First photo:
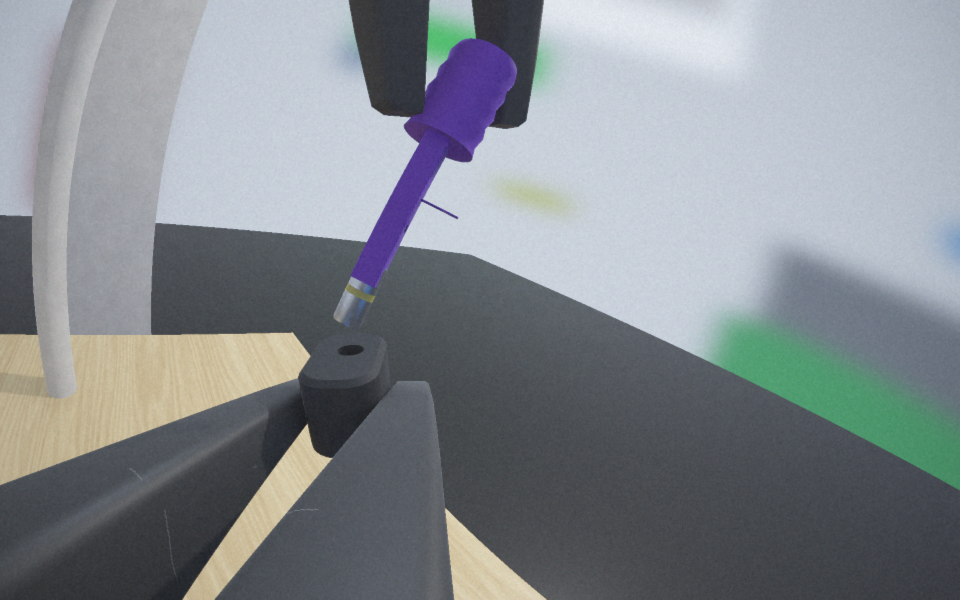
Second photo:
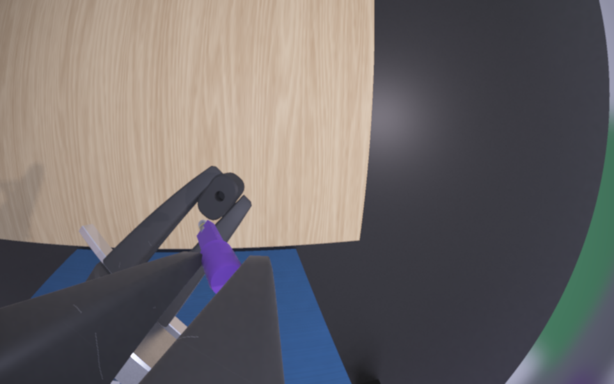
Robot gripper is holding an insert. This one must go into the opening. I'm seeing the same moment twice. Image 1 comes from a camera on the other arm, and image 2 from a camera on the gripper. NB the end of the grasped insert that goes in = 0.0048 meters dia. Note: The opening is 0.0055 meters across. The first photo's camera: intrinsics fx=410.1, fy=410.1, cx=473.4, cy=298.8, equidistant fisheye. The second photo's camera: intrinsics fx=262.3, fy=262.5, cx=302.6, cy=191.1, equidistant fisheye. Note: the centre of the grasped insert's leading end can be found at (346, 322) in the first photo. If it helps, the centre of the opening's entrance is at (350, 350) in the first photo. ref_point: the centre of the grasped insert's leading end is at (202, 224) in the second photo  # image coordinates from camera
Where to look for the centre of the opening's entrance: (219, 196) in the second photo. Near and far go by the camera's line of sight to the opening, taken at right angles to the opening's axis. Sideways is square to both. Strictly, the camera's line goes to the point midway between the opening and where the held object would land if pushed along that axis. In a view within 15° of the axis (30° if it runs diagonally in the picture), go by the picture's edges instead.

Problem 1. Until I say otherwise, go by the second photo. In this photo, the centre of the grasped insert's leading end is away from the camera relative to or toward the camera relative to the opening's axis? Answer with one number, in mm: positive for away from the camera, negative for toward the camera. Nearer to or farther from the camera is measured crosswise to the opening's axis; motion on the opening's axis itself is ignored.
10.8
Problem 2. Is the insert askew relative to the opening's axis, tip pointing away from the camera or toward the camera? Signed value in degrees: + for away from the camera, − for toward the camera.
23
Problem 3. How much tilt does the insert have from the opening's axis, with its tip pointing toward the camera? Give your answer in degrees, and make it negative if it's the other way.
-23
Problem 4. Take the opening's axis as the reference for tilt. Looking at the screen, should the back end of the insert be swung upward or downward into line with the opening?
upward
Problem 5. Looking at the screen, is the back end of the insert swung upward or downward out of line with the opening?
downward
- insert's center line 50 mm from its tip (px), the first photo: (485, 61)
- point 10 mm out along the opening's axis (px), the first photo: (345, 301)
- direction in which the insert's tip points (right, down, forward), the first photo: [-0.45, 0.90, 0.00]
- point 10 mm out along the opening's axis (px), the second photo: (212, 199)
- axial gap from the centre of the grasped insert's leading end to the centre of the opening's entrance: 10.1 mm
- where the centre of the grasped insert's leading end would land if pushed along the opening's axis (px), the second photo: (210, 219)
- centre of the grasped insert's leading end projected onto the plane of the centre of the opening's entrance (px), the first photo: (352, 379)
